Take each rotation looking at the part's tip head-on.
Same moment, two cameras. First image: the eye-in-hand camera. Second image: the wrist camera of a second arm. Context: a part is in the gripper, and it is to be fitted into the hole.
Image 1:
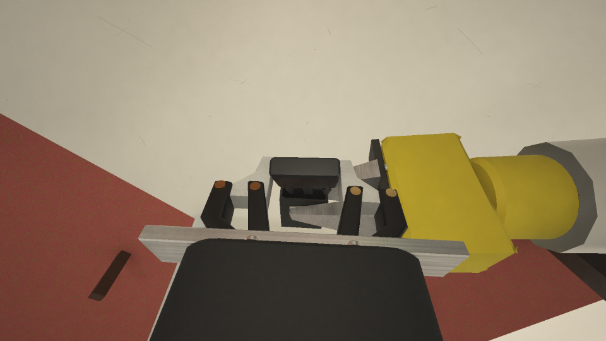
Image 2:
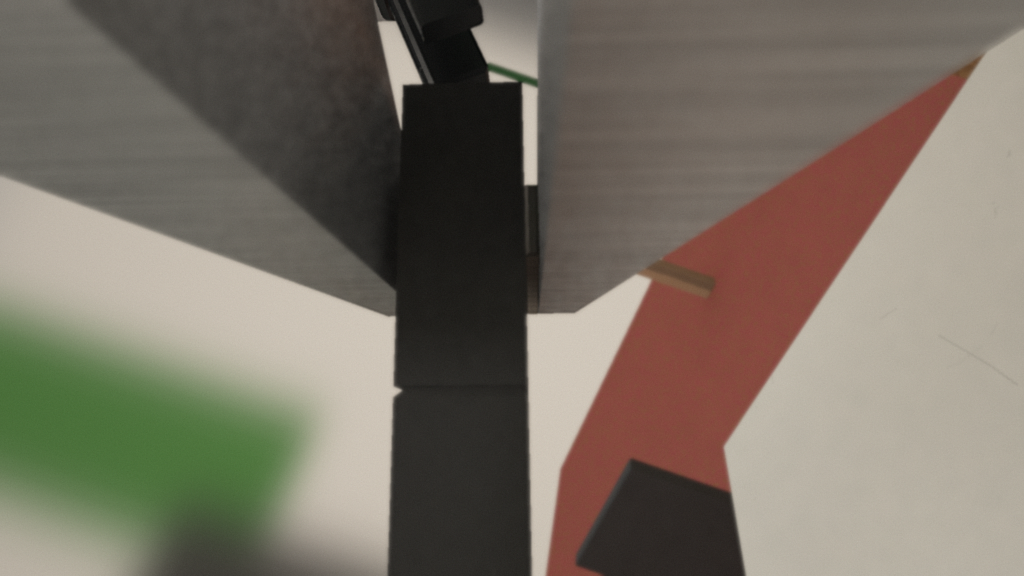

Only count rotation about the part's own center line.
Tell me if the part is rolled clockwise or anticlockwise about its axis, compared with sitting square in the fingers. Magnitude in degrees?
Clockwise, 1°

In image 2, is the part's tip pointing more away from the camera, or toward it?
Toward
